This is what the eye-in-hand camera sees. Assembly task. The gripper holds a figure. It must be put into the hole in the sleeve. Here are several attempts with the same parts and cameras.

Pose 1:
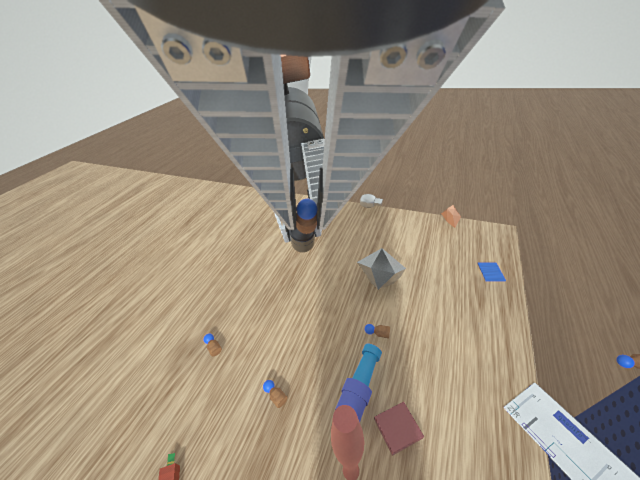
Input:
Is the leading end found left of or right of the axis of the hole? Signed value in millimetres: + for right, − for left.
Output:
+3

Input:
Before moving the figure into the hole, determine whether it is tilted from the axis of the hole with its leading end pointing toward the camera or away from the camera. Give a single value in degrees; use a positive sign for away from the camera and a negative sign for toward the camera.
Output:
0

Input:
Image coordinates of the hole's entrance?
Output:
(302, 229)

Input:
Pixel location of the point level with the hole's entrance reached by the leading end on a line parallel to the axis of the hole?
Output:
(306, 229)

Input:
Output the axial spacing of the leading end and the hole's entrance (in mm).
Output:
10 mm

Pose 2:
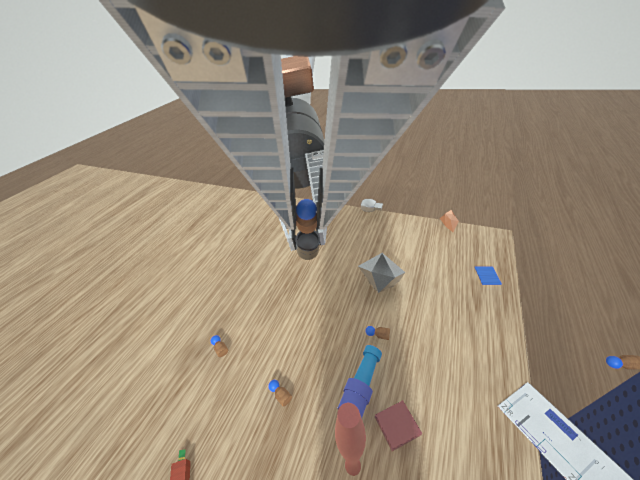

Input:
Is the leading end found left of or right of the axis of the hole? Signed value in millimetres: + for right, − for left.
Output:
-1

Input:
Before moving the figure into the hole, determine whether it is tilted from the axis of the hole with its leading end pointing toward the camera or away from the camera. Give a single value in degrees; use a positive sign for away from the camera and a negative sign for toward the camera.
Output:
+1

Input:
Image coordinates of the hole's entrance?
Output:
(307, 239)

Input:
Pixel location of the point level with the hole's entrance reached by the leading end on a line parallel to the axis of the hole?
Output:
(306, 237)

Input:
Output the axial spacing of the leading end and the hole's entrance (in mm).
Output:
24 mm

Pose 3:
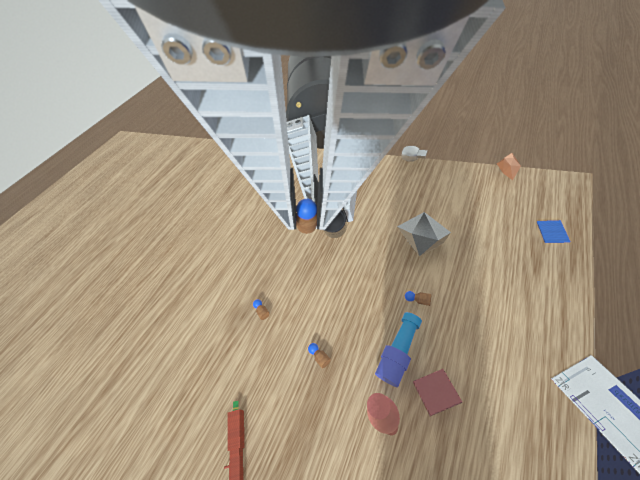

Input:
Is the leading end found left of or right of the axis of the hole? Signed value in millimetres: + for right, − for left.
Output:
-16

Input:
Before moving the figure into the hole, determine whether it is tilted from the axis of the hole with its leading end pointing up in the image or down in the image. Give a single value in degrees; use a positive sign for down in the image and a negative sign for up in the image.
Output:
+11

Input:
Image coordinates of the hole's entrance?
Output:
(332, 219)

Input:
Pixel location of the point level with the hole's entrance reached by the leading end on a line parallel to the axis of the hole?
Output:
(307, 225)

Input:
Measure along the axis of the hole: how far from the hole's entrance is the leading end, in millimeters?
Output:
Unclear from nearly end-on: probably 0 to 14 mm. A look from the side would help.

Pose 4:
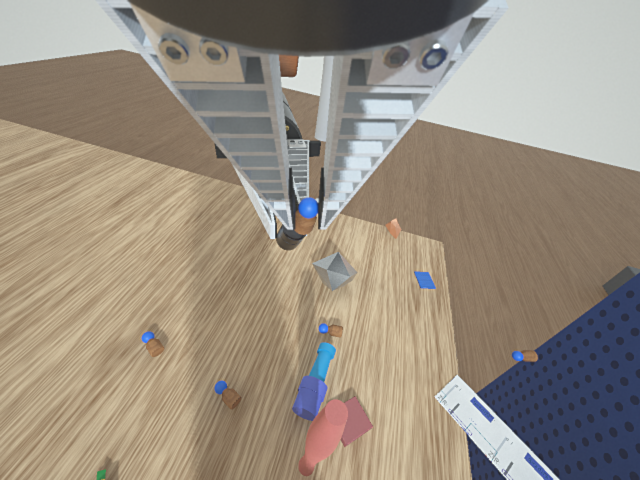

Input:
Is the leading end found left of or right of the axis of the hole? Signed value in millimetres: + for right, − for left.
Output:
+2

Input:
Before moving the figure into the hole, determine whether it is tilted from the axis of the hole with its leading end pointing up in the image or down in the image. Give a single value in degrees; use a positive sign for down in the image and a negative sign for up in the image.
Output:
+5

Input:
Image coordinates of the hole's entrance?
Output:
(295, 227)

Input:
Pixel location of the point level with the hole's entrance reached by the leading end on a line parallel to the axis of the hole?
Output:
(298, 231)

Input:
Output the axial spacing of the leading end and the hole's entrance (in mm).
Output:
11 mm

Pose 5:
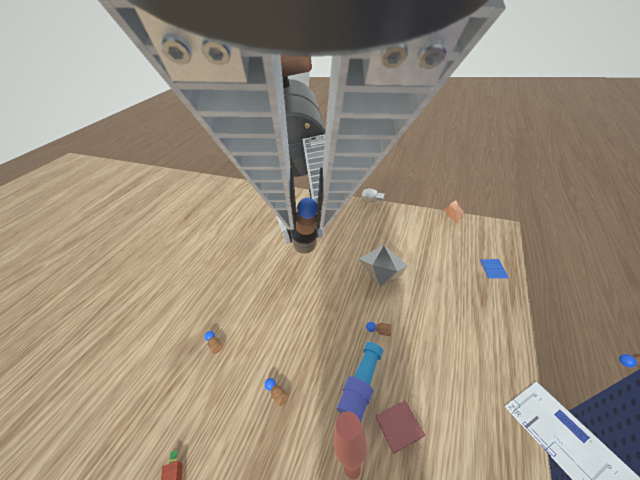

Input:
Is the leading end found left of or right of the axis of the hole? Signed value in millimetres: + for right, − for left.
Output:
+1

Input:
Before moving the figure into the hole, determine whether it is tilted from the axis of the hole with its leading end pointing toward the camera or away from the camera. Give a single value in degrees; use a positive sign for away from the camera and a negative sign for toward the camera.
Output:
-6

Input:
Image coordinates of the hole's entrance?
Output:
(304, 231)

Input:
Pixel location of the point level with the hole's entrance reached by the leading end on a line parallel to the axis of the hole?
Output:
(305, 228)

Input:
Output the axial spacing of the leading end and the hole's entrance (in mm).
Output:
5 mm
